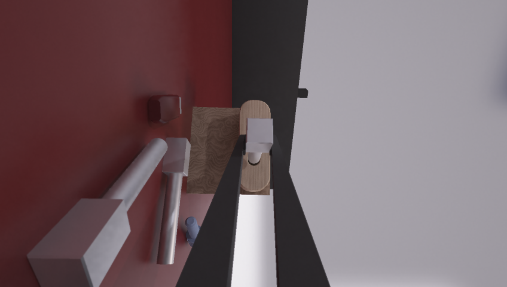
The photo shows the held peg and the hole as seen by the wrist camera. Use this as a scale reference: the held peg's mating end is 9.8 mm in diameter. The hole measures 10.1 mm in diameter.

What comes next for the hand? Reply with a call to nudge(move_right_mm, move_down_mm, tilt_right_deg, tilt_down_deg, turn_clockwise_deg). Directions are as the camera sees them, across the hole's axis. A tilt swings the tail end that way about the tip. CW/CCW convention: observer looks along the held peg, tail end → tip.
nudge(0.1, 0.0, 0, 0, 0)
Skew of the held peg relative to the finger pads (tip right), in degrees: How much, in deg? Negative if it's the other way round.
-4
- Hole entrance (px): (253, 159)
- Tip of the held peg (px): (253, 157)
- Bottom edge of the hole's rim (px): (253, 165)
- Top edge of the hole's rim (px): (253, 153)
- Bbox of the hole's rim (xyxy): [247, 153, 259, 165]
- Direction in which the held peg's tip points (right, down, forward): [-0.04, 0.23, 0.97]
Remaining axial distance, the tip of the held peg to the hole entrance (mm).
Can't tell exactly when looking along the axis: roughly 5 to 27 mm. A look from the side would help.
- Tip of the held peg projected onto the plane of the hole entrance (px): (253, 159)
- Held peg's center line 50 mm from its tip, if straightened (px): (256, 143)
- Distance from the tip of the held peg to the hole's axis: 0.1 mm
